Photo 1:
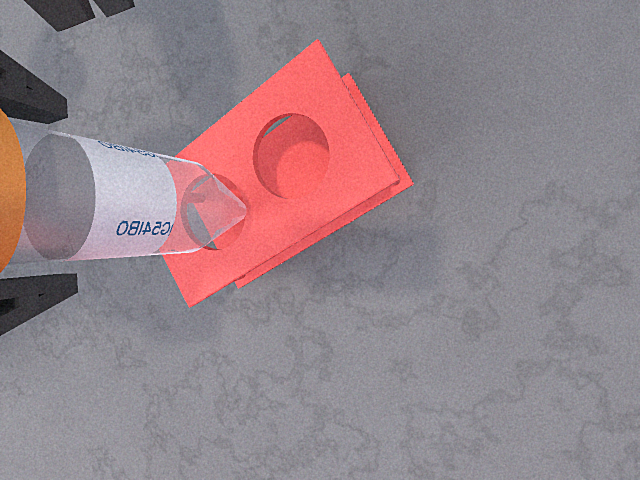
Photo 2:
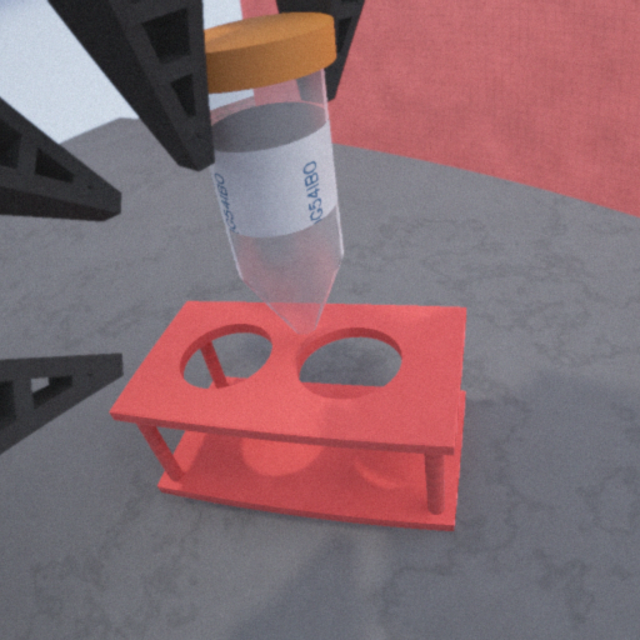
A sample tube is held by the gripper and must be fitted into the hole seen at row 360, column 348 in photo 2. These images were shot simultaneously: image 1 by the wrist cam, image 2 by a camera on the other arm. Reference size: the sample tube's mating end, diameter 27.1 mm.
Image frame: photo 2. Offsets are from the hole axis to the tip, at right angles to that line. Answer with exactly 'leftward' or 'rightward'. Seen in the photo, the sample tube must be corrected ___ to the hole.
rightward

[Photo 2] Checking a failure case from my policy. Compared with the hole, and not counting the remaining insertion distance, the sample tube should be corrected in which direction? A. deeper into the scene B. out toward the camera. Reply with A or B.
B

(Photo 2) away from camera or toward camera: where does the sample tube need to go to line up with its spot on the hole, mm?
toward camera, 11.9 mm

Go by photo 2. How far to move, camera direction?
11.9 mm toward the camera.

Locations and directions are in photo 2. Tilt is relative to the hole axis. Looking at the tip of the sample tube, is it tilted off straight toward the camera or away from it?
Away

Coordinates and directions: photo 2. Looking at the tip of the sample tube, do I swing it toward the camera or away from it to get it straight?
Toward

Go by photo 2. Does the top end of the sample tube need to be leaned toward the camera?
No
